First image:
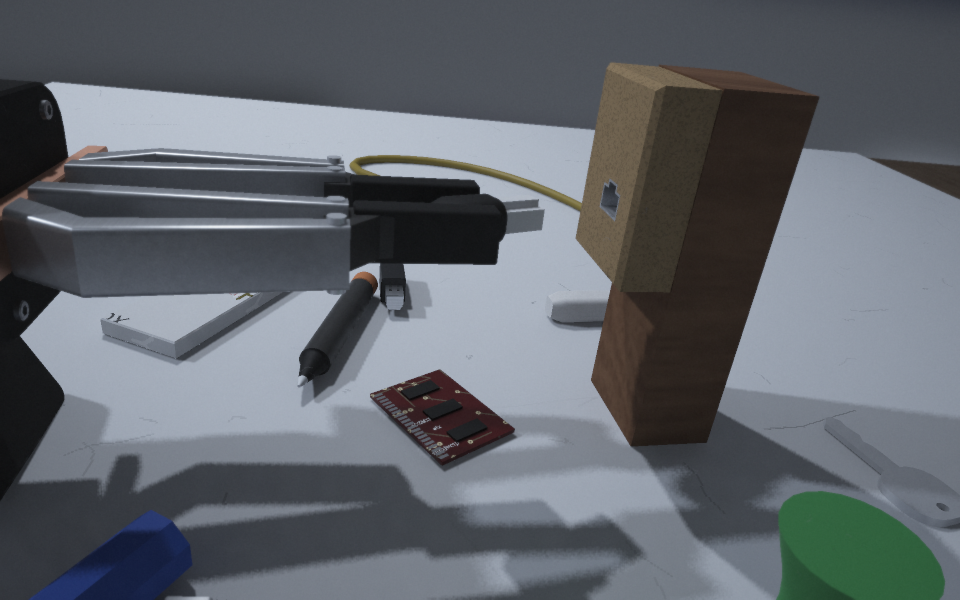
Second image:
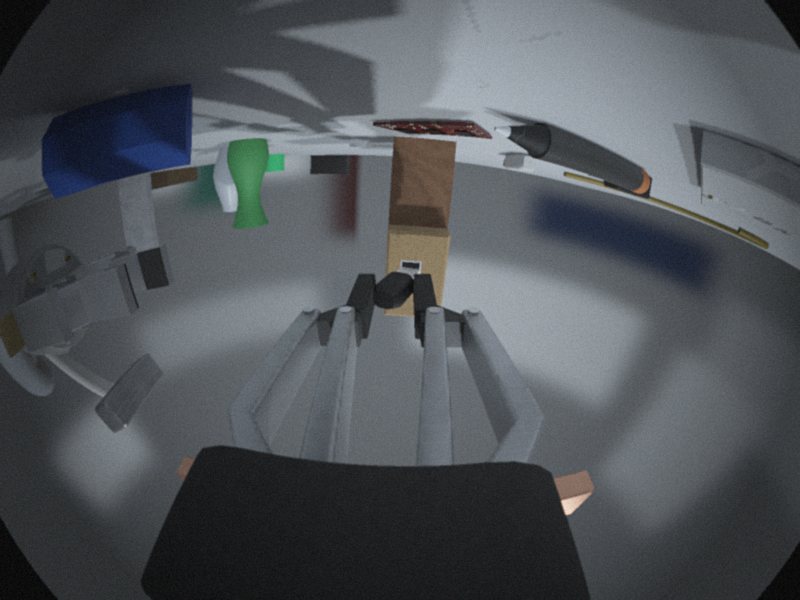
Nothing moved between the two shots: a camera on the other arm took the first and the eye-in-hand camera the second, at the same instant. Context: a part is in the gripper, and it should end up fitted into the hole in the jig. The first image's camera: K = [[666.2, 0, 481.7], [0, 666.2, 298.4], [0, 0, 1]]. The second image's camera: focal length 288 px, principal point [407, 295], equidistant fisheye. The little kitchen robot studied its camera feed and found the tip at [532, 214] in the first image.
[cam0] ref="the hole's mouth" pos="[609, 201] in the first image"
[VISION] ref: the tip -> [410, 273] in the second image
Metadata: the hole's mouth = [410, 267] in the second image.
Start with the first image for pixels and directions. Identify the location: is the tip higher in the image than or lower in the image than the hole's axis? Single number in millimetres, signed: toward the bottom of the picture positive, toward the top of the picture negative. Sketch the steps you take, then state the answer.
Tip at [532, 214], hole at [609, 201]
Gap along the axis ≈ 24.9 mm
Pushed straight in, it lands at [607, 216]
Its miss has a component of 15.6 px toward the bottom of the picture
Scale that way ≈ 3.19 px/mm
Offset = 15.6 / 3.19 = 4.9 mm
=> 4.9
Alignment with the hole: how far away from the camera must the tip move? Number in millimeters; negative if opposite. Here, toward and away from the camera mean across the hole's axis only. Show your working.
The first image: tip at [532, 214], hole at [609, 201]
The second image: tip at [410, 273], hole at [410, 267]
Let g be the gap along the axis, d the offset away from the first image's camera, and s the offset downward in the first image
s ≈ 4.9 mm
In the first image it looks 23.2 mm out along the axis: 0.92 g + 0.4 d = 23.2
In the second image it looks 0.0 mm across the axis (right is positive): 0.97 d - 0.23 s = 0.0
Solving: g = 24.7 mm, d = 1.2 mm
=> -1.2
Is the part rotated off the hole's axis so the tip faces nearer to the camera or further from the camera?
further
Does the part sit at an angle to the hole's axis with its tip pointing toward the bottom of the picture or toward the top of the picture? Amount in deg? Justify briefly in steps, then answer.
Tip at [532, 214]
10 mm back along its center line: [506, 216]
If it were straight, that would be at [501, 213]
The difference has a component of 3.1 px toward the bottom of the picture
At about 3.32 px/mm, that's 3.1 / 3.32 = 0.9 mm
Its tail end leans asin(0.9 / 10) = 5° that way, so its tip points toward the top of the picture
=> up, 5°
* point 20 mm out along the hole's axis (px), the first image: [549, 198]
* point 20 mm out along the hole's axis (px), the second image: [411, 278]
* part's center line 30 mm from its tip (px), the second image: [389, 294]
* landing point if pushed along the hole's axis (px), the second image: [410, 259]
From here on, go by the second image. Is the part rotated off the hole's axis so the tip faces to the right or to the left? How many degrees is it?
right, 21°
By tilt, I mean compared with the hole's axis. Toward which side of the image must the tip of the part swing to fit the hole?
Left
